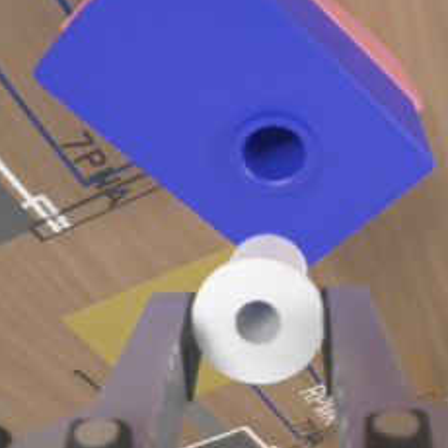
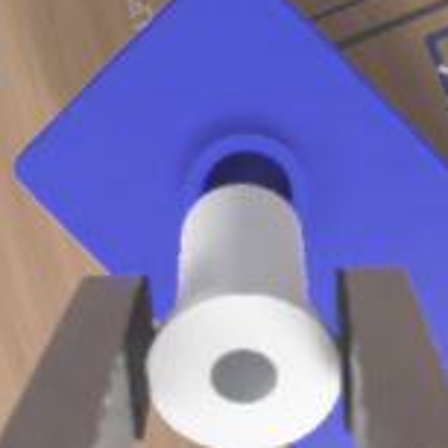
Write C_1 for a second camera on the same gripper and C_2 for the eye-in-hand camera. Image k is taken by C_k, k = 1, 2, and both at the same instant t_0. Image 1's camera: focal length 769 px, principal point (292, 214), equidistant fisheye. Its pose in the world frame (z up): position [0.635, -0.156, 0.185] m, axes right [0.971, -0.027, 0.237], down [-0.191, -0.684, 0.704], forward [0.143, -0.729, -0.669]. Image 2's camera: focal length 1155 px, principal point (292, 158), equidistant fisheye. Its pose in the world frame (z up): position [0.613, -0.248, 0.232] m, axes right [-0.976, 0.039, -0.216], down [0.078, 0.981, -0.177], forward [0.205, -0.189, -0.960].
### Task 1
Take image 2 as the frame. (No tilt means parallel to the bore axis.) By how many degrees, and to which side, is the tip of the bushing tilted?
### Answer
2° to the left

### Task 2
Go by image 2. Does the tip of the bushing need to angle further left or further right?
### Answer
Further right

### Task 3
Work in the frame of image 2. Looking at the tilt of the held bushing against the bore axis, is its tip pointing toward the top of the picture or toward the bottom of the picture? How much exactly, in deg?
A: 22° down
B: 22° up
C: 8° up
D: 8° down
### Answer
B

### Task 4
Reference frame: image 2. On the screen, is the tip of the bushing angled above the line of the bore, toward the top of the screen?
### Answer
Yes
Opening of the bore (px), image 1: (273, 155)
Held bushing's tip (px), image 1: (267, 273)
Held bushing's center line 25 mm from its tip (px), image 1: (259, 315)
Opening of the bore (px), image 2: (246, 196)
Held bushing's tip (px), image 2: (242, 238)
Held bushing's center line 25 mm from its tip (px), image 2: (243, 358)
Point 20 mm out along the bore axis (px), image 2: (243, 209)
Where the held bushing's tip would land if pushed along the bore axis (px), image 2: (250, 200)
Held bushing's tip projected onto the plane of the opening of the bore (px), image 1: (271, 153)

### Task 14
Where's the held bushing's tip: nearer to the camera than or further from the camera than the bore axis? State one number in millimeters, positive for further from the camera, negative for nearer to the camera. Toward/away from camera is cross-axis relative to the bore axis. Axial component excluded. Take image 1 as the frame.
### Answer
-1

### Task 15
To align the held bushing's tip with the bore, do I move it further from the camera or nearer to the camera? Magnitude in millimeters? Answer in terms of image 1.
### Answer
Further, 1 mm
